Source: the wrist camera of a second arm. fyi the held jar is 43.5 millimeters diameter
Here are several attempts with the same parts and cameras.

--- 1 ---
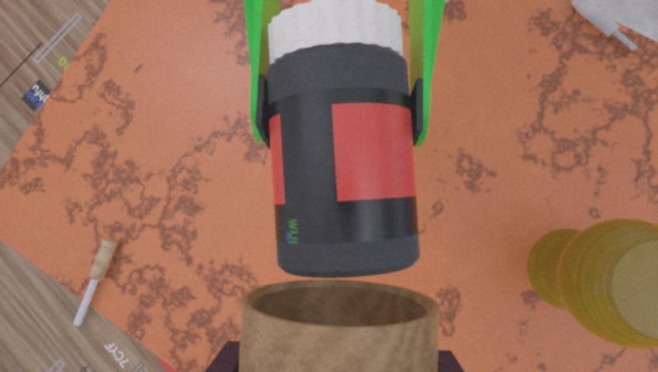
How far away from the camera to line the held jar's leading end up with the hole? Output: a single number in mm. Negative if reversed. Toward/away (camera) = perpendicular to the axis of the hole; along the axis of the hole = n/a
1.3
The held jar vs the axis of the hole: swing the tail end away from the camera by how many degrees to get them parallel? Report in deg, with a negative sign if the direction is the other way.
0
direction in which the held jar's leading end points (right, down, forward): [0.06, 1.00, -0.03]

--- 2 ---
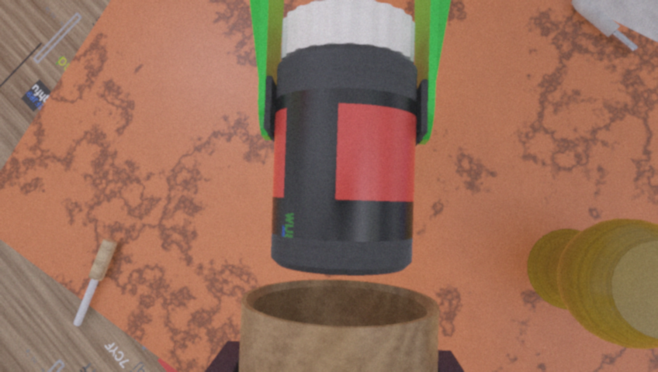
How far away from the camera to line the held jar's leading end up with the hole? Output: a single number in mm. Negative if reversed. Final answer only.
0.0
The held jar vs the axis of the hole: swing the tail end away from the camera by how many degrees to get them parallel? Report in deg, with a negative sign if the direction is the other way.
0
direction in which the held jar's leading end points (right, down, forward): [-0.03, 1.00, -0.02]

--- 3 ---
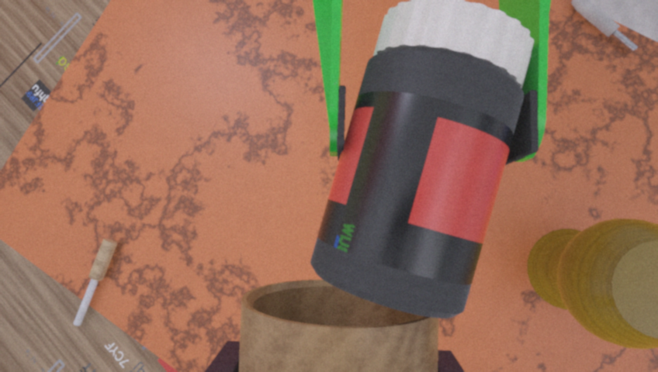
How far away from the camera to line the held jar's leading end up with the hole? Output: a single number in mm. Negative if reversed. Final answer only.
13.2
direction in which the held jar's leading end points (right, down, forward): [-0.28, 0.96, -0.02]

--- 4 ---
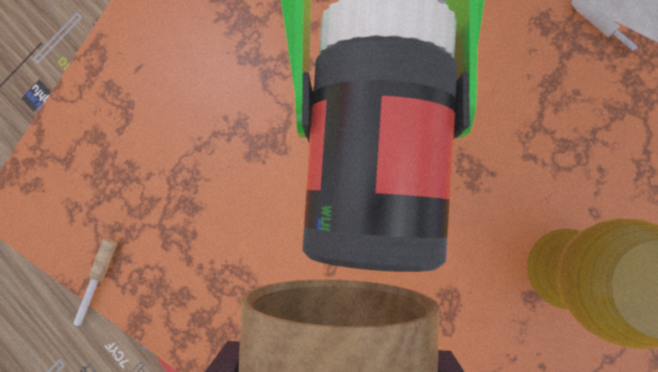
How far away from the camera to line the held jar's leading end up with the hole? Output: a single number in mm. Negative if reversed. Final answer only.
1.7
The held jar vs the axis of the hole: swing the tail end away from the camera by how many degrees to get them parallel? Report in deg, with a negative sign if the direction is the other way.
-1
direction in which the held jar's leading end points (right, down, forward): [-0.07, 1.00, -0.04]

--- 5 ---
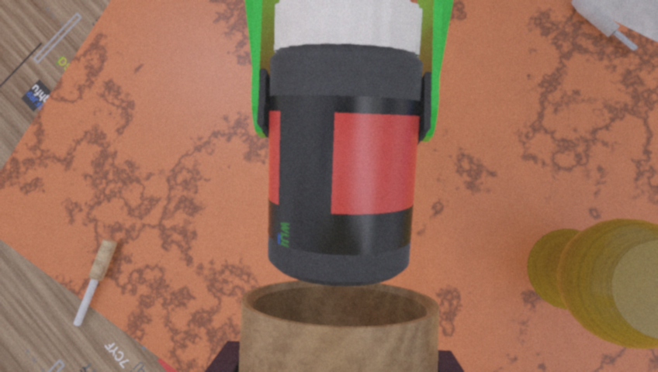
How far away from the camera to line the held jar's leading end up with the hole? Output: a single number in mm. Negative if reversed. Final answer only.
0.1
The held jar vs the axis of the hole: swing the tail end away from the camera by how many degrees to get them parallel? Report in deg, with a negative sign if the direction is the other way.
10
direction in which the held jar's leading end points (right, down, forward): [-0.03, 0.99, 0.16]
